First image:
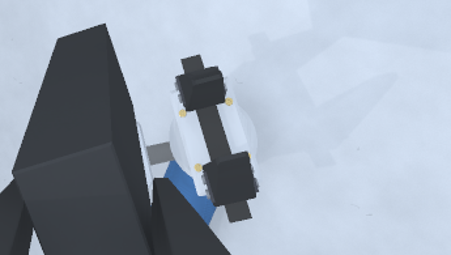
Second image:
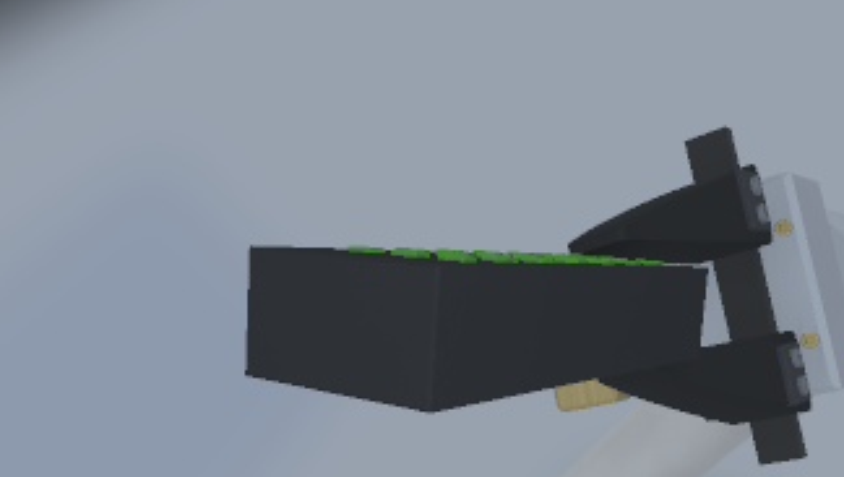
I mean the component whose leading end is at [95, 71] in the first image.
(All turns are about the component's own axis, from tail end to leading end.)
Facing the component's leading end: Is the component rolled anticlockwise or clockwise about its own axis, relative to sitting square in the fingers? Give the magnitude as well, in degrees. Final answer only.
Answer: 20° clockwise
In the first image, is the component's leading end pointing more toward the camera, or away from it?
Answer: away
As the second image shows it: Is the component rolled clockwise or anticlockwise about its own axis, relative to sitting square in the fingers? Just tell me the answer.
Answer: clockwise
